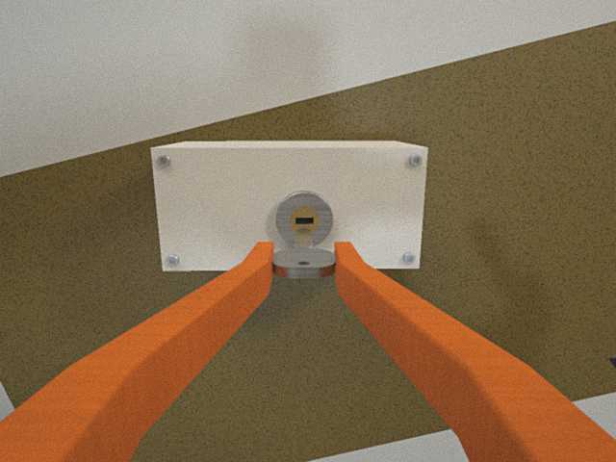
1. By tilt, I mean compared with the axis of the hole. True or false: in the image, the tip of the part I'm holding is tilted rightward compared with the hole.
True

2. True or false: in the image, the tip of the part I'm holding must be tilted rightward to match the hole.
False

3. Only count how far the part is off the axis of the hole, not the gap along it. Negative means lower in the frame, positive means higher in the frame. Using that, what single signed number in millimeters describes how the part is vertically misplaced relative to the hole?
-3 mm
